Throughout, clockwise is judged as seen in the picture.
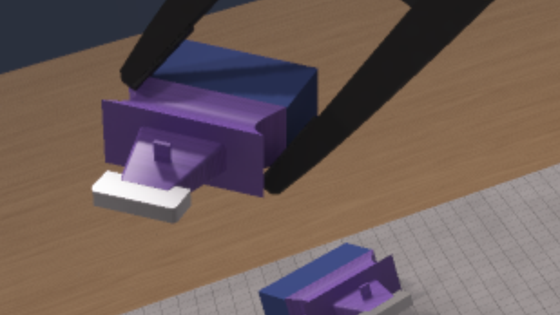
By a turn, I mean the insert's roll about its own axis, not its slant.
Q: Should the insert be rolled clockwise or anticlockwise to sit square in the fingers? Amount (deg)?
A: clockwise, 26.2°
